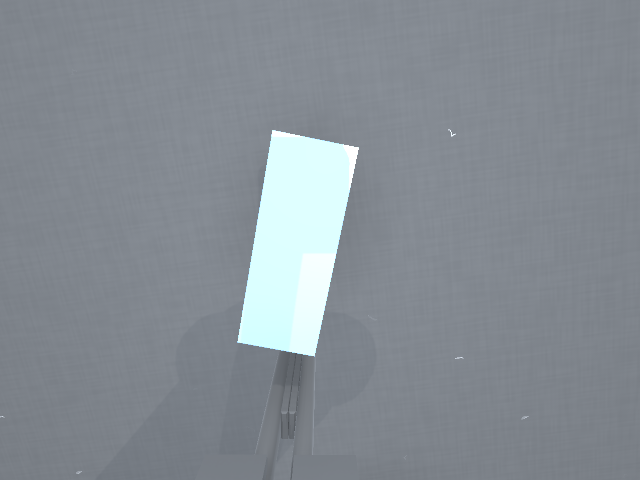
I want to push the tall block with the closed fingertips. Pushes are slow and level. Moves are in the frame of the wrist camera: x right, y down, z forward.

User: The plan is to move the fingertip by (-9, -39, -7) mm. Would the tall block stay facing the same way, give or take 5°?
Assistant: No
